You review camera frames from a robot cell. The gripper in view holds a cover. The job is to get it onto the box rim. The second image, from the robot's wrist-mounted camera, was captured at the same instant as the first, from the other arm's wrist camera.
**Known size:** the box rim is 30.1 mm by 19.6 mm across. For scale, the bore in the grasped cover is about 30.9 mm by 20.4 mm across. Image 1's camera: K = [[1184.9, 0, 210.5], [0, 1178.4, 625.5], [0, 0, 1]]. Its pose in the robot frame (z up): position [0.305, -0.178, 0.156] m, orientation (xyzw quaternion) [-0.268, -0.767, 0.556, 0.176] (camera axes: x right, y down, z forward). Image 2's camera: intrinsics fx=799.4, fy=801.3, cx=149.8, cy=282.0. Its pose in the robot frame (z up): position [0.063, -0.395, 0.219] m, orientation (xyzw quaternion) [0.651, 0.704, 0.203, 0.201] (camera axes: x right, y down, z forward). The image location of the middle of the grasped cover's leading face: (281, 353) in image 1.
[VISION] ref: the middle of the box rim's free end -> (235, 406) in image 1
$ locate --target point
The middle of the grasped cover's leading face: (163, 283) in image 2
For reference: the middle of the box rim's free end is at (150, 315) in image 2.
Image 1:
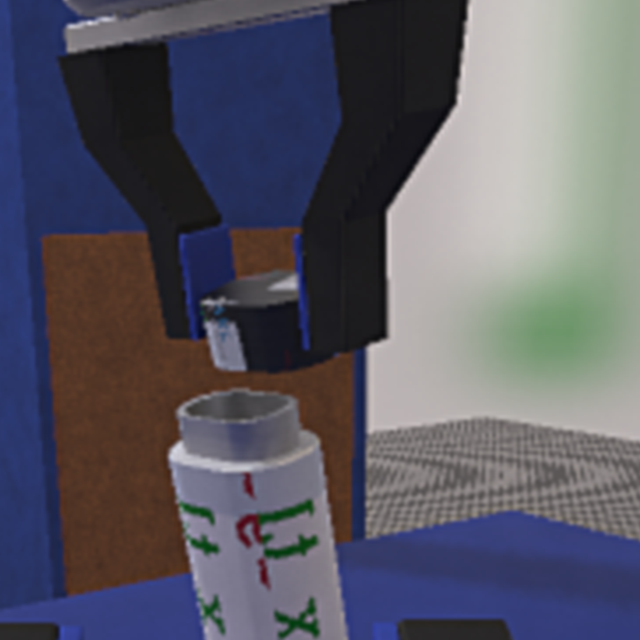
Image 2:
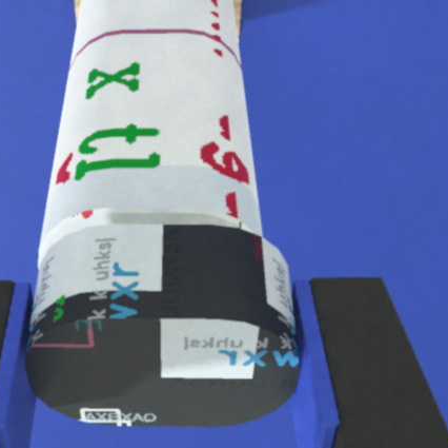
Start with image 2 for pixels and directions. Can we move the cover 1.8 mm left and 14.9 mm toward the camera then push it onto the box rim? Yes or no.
No. That move goes the wrong way. Swing the cover's tail end 4 degrees toward the camera, pivoting on its leading end. Shift the cover 1.8 mm left and 14.9 mm away from the camera. Then slide it straight on.
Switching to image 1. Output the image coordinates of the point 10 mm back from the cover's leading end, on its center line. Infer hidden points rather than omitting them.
(272, 311)
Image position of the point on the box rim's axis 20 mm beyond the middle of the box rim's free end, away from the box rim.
(220, 319)
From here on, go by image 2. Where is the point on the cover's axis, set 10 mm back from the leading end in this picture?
(162, 342)
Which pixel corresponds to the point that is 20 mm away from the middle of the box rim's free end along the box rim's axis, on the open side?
(148, 420)
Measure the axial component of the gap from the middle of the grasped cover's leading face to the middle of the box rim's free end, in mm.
7.9
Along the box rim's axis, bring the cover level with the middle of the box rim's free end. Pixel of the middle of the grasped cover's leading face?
(163, 244)
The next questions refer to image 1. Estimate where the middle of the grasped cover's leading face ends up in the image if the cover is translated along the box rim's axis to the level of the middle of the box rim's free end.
(286, 386)
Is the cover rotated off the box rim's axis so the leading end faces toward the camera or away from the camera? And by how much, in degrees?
2 degrees away
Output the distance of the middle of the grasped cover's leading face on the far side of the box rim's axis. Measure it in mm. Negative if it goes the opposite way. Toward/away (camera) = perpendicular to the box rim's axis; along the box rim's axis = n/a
8.5
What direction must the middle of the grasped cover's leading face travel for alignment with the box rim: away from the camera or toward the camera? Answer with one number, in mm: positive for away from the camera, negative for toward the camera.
-8.5
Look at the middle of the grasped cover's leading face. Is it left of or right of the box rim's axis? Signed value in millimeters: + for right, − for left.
12.3
